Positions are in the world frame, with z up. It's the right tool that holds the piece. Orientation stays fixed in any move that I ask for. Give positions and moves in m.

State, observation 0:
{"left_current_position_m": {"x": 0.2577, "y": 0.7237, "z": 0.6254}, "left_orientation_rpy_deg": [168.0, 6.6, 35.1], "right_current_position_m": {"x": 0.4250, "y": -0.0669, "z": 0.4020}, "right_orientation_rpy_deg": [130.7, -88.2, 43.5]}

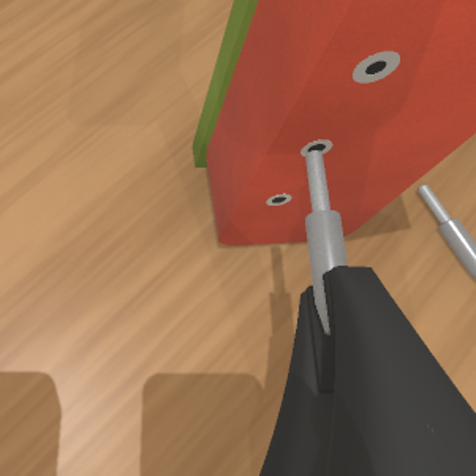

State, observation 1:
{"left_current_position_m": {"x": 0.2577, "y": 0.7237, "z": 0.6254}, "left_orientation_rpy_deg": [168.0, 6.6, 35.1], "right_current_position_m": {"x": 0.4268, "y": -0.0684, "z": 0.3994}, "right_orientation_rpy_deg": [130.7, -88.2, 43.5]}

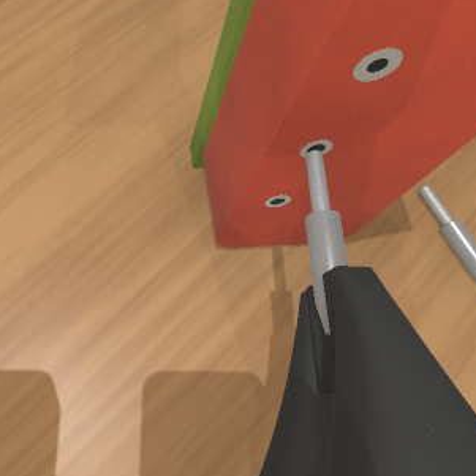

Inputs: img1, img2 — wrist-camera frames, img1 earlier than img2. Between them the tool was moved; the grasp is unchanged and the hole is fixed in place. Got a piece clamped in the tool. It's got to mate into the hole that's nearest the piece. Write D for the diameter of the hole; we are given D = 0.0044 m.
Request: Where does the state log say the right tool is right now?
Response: {"x": 0.4268, "y": -0.0684, "z": 0.3994}
